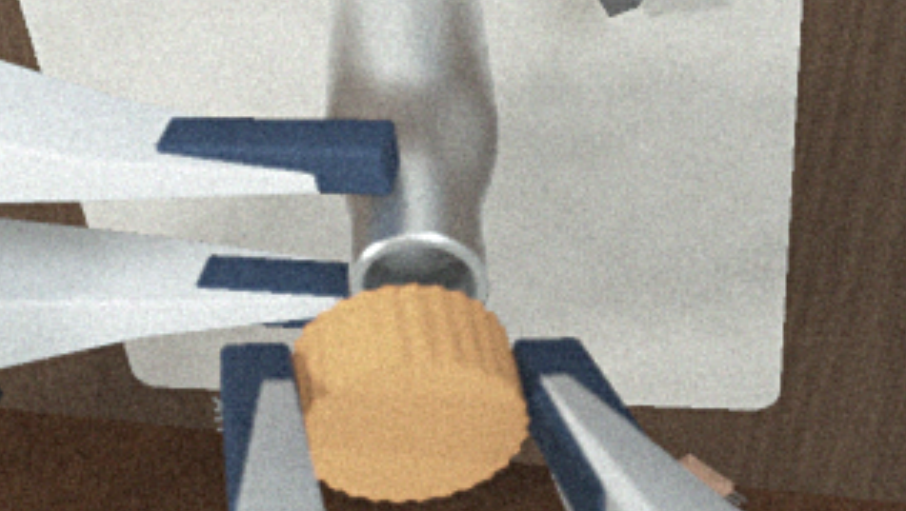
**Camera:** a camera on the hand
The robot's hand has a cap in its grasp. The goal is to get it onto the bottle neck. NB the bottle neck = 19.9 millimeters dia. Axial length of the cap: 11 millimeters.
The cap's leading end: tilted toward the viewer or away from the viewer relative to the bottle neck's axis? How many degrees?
6 degrees toward

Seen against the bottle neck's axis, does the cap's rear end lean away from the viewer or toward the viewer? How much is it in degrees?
6 degrees away

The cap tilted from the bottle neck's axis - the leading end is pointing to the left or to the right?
left

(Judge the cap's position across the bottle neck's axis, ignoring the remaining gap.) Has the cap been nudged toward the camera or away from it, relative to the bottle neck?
Toward it

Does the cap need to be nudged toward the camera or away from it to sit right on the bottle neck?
Away from it
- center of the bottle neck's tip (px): (418, 289)
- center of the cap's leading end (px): (398, 358)
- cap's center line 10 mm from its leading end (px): (410, 424)
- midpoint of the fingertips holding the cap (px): (400, 370)
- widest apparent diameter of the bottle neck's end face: 141 px
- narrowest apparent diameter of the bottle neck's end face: 103 px
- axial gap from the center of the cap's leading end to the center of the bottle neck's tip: 22.3 mm
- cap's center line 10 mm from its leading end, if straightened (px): (400, 419)
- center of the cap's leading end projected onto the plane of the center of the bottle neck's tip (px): (395, 243)
